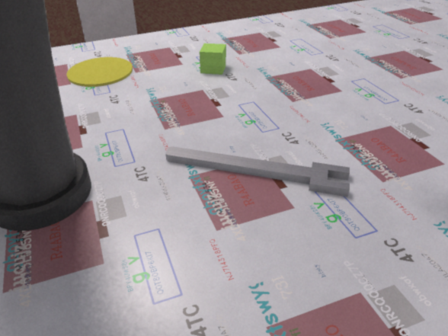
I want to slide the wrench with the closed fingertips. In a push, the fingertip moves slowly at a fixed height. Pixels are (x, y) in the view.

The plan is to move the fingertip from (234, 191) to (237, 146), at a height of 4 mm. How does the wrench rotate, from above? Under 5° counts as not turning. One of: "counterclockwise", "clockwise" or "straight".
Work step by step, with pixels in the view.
In the view, it goes mostly up.
The center of mass is at (261, 168).
The push's line passes left of the center of mass.
Pushing up, left of the center of mass, turns it clockwise.
Answer: clockwise
